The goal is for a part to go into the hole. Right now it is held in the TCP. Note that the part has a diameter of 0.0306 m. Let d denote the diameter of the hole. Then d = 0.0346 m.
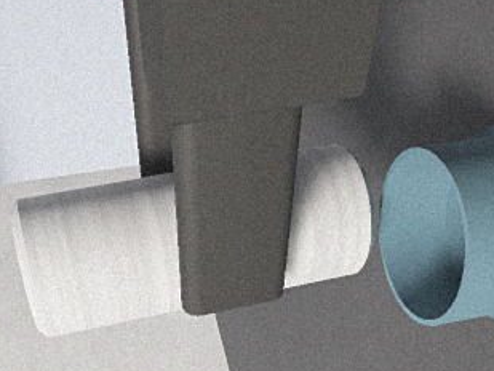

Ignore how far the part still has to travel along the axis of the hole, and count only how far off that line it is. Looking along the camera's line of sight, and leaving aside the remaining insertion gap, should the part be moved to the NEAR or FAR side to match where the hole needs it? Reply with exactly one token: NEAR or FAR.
NEAR
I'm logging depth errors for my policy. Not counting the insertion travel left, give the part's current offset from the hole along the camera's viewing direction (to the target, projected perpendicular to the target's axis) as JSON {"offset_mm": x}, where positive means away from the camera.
{"offset_mm": 22.4}
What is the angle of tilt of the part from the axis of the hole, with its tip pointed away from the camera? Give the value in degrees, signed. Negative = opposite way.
1
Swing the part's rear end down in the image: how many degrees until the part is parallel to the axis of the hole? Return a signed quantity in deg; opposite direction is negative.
-2
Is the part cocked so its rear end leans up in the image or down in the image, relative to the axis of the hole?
down
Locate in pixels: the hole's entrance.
[418, 239]
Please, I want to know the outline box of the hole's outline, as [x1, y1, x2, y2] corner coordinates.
[380, 154, 464, 319]
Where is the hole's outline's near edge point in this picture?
[464, 234]
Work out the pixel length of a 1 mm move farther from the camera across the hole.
2.4
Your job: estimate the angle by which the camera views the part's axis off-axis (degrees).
66
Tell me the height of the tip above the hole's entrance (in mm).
4.8
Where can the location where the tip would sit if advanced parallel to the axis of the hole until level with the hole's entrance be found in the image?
[368, 206]
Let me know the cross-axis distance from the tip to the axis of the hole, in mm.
24.2
